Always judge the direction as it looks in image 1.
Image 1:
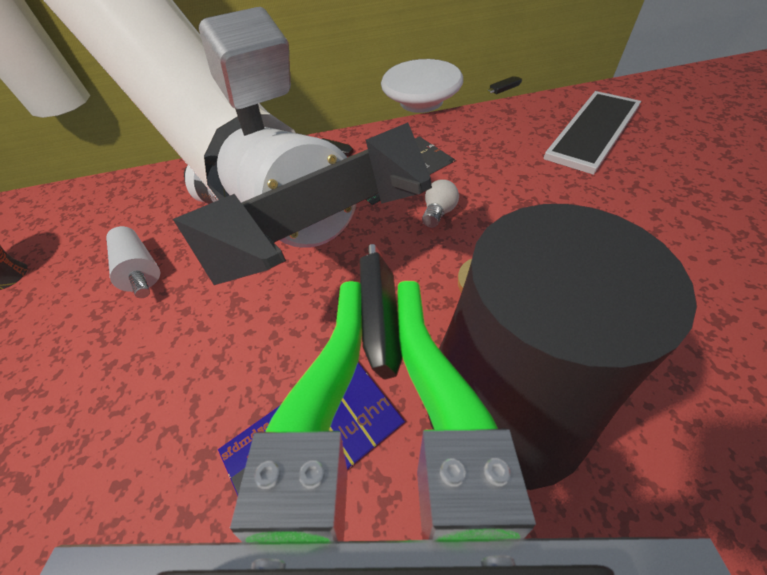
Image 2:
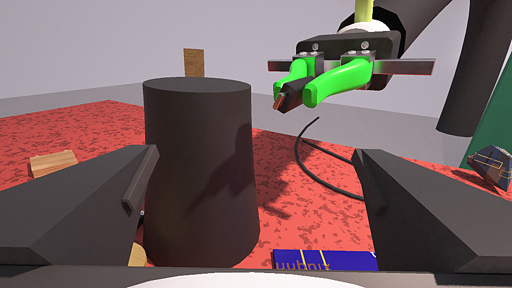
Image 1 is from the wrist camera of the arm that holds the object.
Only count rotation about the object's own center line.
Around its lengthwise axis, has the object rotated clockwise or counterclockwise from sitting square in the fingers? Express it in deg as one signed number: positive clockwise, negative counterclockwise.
-25
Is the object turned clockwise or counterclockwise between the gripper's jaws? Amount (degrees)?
Counterclockwise, 25°
